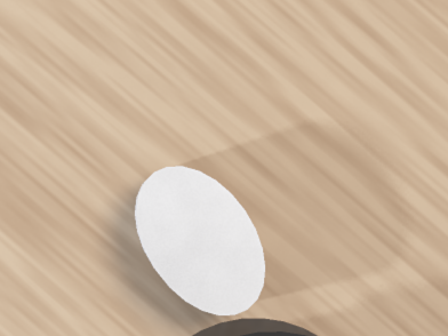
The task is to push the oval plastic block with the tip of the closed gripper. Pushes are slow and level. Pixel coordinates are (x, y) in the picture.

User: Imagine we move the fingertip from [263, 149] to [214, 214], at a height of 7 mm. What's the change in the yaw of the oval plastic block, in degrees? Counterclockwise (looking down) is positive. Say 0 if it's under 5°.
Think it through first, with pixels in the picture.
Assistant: In the picture, it goes mostly down.
The center of mass is at [197, 239].
The push's line passes through the center of mass.
Pushing down, through the center of mass, slides it with almost no turn.
Answer: 0
